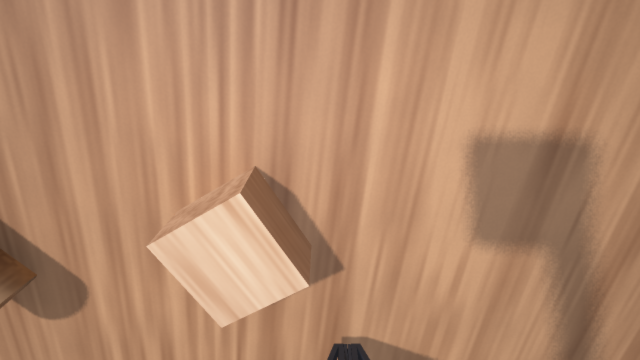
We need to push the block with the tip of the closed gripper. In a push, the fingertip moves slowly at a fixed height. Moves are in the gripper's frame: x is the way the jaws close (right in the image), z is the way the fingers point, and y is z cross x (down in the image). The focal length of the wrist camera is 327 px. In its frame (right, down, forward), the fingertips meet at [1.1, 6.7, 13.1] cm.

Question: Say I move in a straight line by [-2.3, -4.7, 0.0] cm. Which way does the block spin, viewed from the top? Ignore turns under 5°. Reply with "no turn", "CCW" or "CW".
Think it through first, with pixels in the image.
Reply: The push goes from [346, 348] to [283, 249].
In the image, it goes mostly up.
The center of mass is at [238, 245]. Projected to the push's height, it's at [242, 237].
The push's line passes right of the center of mass.
Pushing up, right of the center of mass, turns it counterclockwise.
Answer: CCW

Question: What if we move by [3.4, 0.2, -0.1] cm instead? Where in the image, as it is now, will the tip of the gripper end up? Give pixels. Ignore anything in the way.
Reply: [433, 355]
